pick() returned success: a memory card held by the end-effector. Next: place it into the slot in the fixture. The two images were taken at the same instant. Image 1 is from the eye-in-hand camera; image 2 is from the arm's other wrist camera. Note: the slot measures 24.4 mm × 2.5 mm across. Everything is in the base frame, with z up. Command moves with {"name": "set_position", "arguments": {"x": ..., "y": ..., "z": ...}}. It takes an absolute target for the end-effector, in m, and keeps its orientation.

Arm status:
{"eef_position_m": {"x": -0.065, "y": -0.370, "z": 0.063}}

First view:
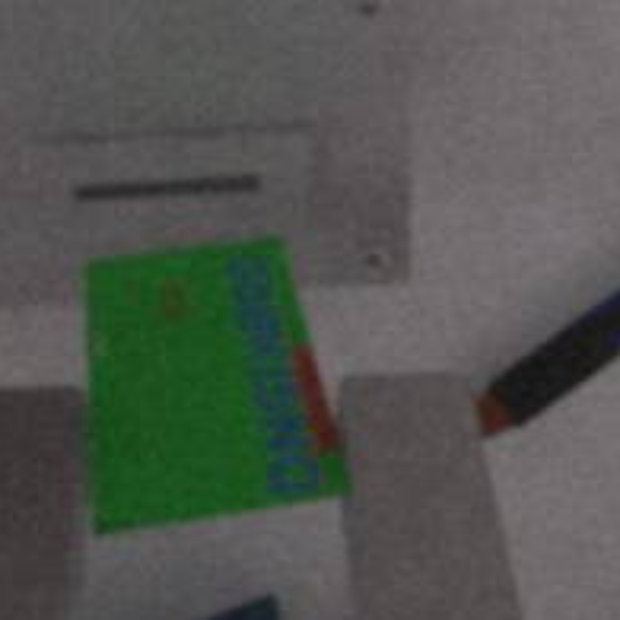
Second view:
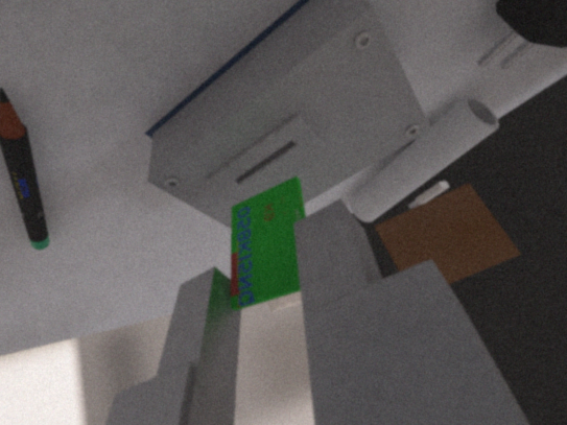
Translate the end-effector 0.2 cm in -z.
{"name": "set_position", "arguments": {"x": -0.065, "y": -0.370, "z": 0.061}}
